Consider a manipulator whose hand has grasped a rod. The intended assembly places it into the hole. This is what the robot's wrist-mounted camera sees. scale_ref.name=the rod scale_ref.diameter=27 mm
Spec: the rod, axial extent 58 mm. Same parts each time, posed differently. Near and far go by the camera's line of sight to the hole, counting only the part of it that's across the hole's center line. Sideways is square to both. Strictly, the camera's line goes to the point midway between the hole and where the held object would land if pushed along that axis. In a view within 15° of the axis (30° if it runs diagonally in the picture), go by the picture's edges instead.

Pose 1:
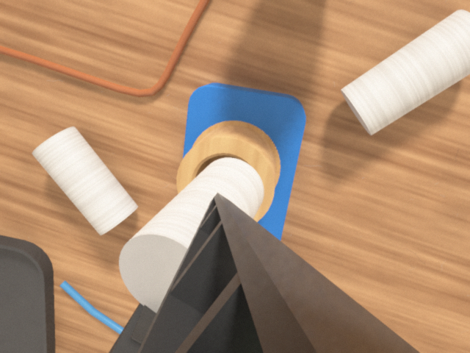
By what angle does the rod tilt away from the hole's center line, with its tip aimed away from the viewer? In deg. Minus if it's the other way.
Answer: -8
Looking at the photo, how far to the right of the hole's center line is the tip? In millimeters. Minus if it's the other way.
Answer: 3.2
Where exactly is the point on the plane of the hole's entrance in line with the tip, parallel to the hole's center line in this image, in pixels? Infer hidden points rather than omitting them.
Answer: [235, 179]

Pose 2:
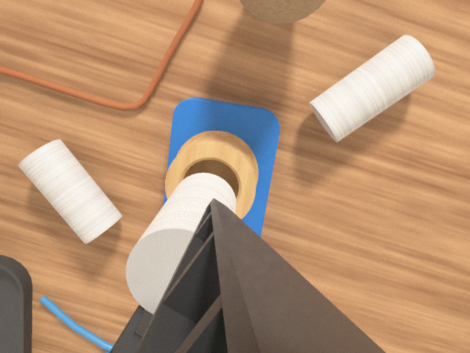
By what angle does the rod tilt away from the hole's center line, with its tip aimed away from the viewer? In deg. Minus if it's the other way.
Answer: 0
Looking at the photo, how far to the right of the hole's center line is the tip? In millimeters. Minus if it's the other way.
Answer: 0.1
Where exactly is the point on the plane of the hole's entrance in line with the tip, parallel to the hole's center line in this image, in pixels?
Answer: [210, 188]

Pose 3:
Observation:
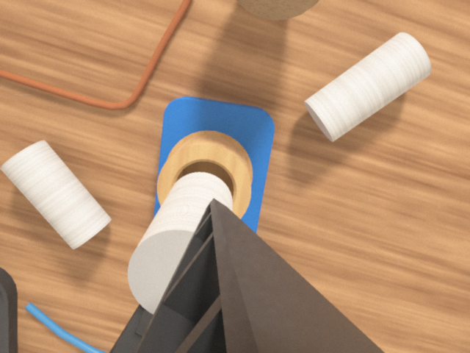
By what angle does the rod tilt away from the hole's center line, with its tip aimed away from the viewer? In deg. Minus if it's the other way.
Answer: 0
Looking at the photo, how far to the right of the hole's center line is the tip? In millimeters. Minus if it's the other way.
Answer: 0.0
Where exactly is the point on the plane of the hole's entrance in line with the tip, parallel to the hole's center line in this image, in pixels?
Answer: [204, 190]

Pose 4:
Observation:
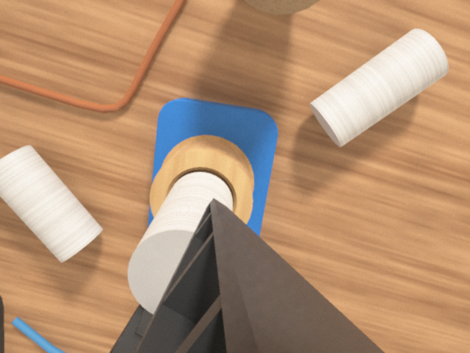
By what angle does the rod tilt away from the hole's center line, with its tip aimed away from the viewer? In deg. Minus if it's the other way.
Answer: 0
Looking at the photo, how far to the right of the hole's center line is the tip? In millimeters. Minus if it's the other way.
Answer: -0.1
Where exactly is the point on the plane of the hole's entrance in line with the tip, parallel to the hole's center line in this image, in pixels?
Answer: [201, 201]

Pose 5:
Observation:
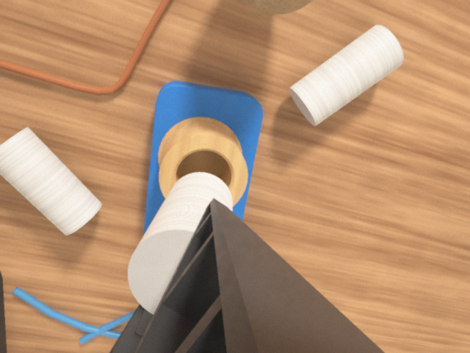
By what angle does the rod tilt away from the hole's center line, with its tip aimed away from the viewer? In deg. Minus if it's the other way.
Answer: 7
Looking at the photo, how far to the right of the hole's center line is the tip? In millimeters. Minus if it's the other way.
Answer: -3.3
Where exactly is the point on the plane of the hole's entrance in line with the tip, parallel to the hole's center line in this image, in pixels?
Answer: [197, 178]
